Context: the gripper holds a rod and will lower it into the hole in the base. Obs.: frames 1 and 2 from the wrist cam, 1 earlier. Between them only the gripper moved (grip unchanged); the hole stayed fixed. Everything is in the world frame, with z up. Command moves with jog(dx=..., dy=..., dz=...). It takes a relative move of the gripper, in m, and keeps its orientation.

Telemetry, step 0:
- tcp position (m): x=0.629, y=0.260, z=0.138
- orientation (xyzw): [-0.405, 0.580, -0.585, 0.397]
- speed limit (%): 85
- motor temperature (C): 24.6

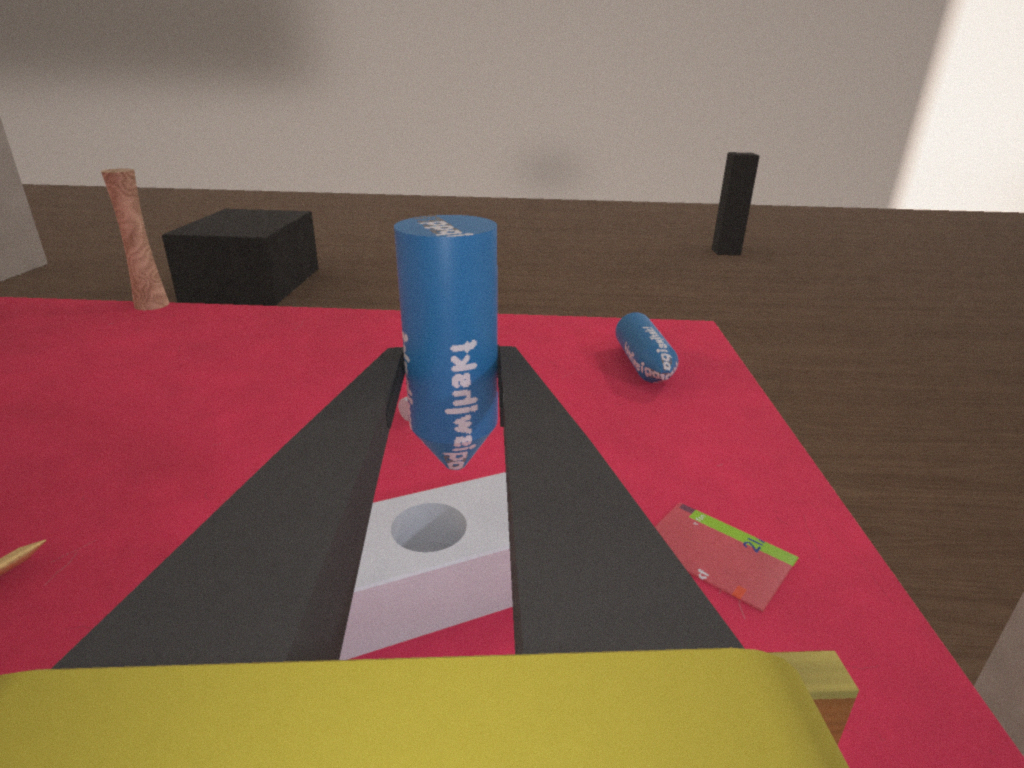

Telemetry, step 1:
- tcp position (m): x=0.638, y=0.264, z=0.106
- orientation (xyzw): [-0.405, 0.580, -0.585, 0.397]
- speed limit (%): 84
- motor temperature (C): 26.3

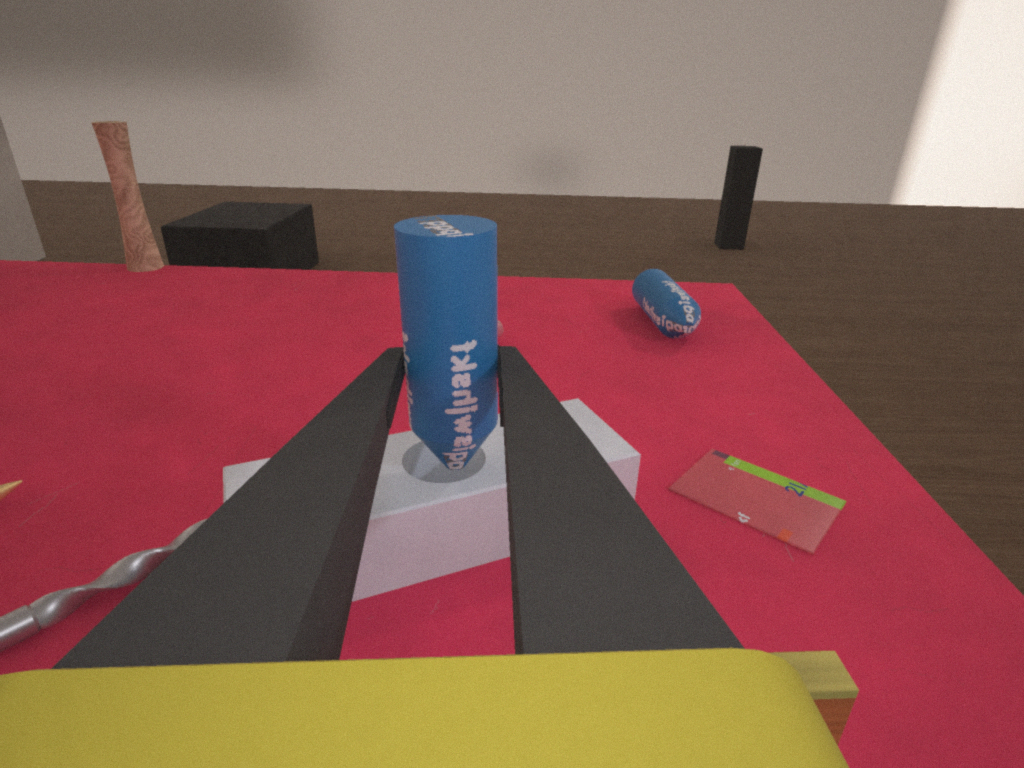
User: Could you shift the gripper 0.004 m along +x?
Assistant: jog(dx=0.004, dy=0.000, dz=0.000)
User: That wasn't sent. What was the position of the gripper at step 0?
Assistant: x=0.629, y=0.260, z=0.138
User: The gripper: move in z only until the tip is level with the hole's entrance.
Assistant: jog(dx=0.000, dy=0.000, dz=-0.001)
